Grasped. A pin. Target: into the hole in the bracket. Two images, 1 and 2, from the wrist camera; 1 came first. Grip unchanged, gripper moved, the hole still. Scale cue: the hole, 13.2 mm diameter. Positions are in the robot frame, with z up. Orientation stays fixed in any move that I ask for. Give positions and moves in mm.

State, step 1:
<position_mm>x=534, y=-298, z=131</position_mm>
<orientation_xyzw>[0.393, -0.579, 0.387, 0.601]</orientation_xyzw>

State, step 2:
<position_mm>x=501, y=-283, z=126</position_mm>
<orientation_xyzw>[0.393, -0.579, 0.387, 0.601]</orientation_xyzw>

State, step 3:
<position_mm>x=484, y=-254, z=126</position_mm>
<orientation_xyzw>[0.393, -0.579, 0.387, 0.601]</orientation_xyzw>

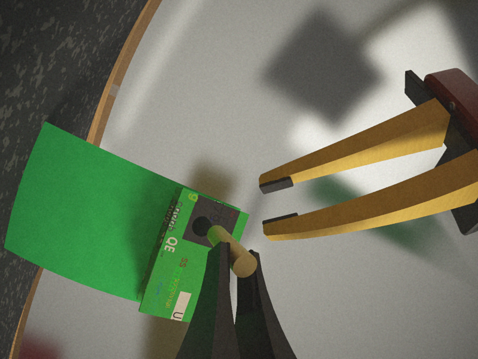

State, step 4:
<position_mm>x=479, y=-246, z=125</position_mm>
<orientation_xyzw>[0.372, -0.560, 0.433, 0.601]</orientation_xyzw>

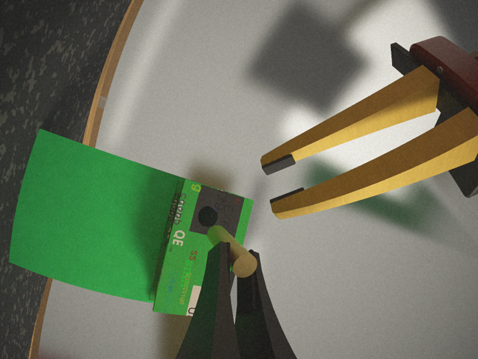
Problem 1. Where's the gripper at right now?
x=479, y=-246, z=125
